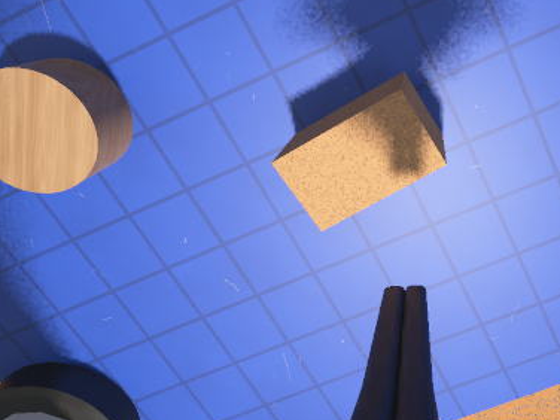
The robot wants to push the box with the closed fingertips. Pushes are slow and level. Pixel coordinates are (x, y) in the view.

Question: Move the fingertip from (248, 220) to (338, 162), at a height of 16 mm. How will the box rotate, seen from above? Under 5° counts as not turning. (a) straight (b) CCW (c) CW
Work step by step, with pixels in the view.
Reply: In the view, it goes mostly right.
The center of mass is at (364, 148).
The push's line passes through the center of mass.
Pushing right, through the center of mass, slides it with almost no turn.
Answer: a
